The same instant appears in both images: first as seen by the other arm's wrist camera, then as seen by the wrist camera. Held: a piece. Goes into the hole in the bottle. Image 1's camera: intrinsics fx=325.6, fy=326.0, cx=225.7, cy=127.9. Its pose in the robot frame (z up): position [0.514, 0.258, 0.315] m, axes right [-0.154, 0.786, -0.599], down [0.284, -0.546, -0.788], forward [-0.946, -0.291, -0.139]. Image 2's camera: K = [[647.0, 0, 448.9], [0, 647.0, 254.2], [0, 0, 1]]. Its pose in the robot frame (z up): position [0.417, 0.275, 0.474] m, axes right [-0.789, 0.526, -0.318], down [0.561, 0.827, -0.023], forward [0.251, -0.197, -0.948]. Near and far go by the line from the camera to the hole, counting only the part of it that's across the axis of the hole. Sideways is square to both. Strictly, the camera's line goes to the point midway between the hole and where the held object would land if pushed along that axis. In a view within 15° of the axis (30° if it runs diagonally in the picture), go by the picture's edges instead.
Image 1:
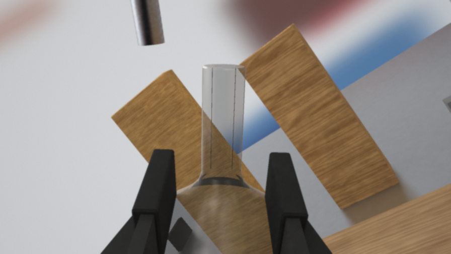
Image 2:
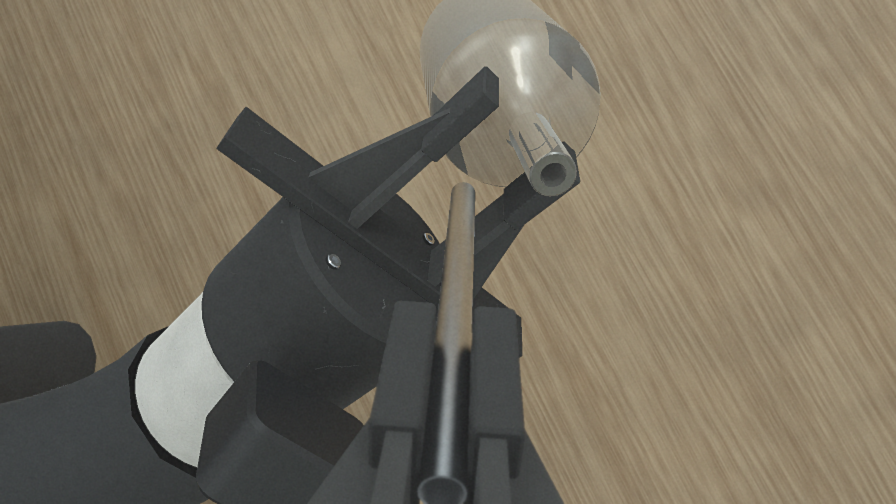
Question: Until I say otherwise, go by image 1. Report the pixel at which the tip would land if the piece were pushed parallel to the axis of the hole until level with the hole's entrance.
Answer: (152, 72)
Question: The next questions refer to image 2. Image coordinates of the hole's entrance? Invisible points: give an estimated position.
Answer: (553, 175)
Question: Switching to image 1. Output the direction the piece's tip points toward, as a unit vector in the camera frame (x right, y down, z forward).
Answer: [0.09, 0.93, 0.36]
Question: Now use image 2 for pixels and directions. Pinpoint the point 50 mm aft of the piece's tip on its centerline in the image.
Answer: (455, 311)
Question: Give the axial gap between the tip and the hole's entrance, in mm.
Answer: 6 mm
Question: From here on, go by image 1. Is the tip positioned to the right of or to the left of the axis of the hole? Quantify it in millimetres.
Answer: left, 17 mm
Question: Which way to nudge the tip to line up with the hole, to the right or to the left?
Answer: right
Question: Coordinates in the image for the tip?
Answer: (151, 43)
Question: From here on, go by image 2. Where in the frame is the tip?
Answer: (463, 193)
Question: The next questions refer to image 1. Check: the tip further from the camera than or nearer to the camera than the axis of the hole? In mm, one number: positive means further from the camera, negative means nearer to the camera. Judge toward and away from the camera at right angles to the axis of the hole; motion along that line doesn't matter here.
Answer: -15
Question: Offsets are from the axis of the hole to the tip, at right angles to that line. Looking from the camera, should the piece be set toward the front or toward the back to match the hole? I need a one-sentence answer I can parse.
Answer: It should be set toward the back.
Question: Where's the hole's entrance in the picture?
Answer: (224, 66)
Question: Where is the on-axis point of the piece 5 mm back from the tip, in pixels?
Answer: (147, 19)
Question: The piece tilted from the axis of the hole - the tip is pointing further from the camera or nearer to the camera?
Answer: further
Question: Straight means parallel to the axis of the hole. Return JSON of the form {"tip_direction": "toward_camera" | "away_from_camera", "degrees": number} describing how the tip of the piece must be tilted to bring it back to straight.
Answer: {"tip_direction": "toward_camera", "degrees": 3.3}
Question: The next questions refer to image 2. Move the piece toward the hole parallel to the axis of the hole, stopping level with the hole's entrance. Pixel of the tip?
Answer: (460, 183)
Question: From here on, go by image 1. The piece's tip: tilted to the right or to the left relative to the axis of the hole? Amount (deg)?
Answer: right, 7.0 degrees
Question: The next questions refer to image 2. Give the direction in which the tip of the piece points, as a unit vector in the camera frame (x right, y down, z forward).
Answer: [0.05, -0.48, 0.88]
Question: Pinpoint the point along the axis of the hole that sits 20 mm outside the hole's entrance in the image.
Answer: (573, 211)
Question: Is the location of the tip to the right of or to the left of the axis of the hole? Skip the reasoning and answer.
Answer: left
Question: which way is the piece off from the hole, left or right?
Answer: left
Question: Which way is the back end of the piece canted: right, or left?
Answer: It's canted left.
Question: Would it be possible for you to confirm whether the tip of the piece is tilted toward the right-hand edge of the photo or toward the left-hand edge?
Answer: It is tilted toward the right-hand edge.
